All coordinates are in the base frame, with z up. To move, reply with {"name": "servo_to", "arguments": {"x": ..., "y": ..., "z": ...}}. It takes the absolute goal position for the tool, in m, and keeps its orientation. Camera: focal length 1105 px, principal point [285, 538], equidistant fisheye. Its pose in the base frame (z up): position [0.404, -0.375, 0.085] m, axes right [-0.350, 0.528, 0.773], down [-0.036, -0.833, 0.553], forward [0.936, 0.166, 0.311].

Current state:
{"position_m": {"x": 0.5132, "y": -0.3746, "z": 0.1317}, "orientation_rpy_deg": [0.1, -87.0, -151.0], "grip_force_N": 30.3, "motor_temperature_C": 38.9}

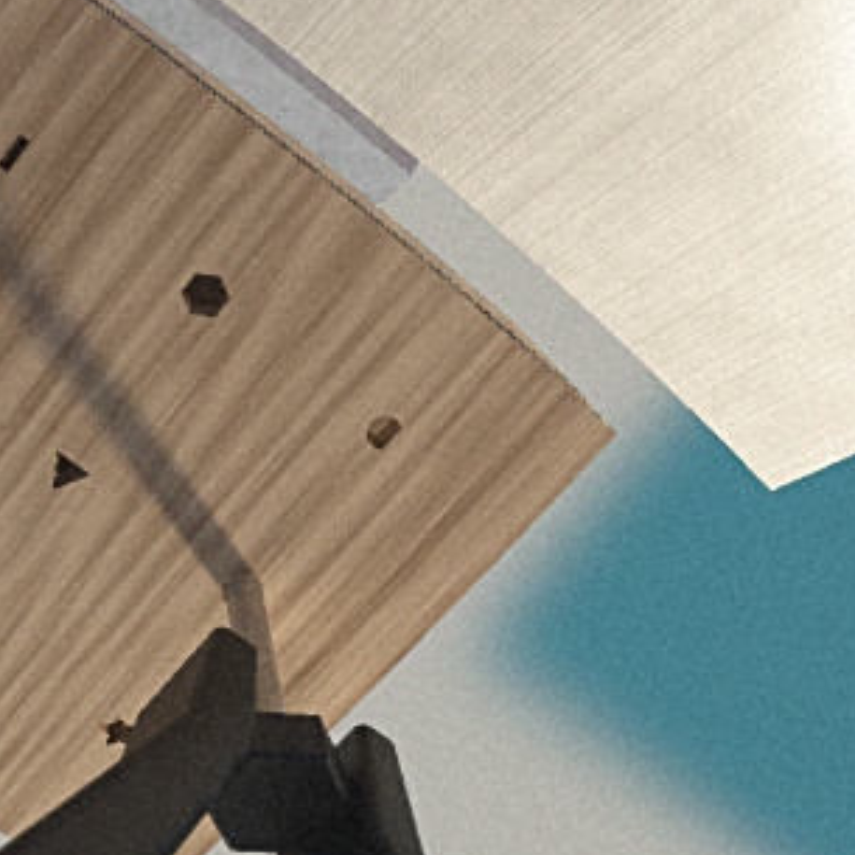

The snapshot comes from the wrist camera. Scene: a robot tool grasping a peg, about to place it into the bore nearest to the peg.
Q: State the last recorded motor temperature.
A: 38.9 C
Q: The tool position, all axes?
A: {"x": 0.5132, "y": -0.3746, "z": 0.1317}
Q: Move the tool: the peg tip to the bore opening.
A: {"name": "servo_to", "arguments": {"x": 0.5137, "y": -0.3749, "z": 0.1319}}
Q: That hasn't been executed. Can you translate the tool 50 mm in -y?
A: {"name": "servo_to", "arguments": {"x": 0.5132, "y": -0.4246, "z": 0.1317}}
